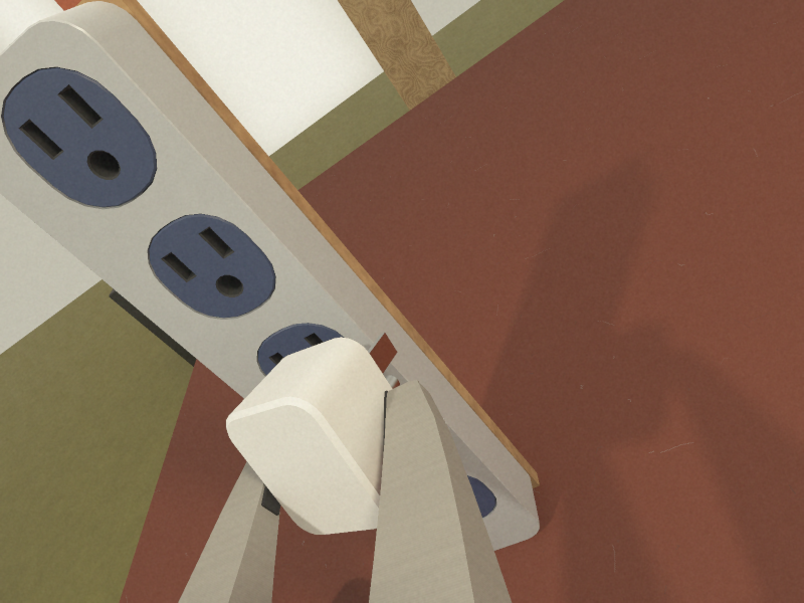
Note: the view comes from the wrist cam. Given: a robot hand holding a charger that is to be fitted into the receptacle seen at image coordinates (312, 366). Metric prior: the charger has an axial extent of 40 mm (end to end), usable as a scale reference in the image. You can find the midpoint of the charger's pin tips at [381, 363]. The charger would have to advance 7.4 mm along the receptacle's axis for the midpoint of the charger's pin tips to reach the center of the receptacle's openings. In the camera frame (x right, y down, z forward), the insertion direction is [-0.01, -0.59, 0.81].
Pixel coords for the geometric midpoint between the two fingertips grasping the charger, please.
[334, 424]

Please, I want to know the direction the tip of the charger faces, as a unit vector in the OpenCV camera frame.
[0.35, -0.48, 0.80]

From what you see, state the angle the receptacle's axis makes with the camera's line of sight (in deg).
44°

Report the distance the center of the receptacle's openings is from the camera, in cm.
16.4 cm

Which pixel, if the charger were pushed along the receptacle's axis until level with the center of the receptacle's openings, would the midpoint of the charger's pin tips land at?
[382, 345]

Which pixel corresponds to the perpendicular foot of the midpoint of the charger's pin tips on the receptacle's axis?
[308, 384]

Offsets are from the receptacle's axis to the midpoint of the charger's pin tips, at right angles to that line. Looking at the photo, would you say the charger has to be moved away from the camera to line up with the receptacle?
Yes

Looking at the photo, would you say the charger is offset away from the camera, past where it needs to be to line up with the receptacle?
No

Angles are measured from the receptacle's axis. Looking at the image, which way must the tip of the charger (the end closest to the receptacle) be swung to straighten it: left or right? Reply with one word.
left

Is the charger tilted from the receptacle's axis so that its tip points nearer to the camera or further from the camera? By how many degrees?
Further, 1°
